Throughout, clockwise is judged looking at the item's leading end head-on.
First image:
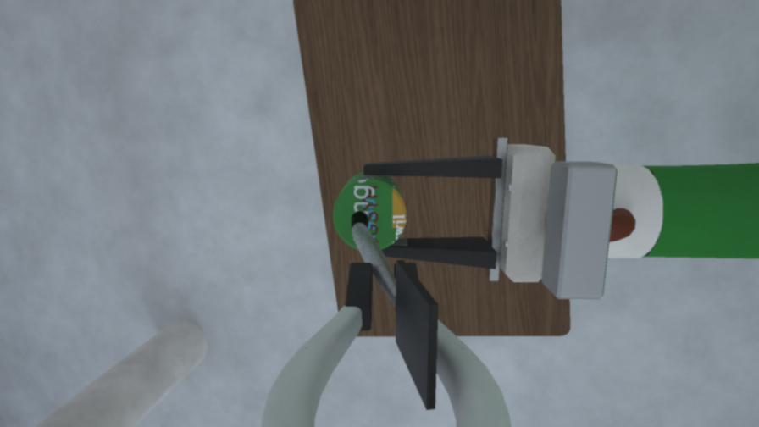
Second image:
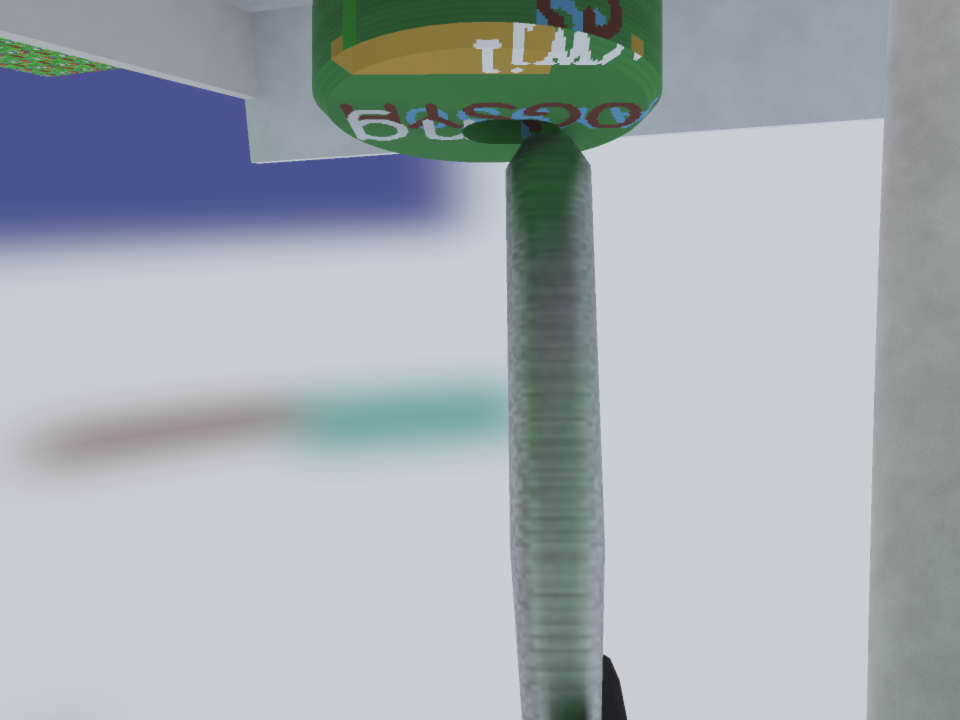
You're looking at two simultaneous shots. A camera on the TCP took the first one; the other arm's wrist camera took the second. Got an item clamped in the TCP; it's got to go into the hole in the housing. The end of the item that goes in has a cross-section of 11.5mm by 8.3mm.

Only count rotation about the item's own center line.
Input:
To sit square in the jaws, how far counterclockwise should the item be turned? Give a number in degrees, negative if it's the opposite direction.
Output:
0
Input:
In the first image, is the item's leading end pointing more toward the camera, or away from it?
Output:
away
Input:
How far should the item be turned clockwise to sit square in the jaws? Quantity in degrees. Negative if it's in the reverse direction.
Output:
0
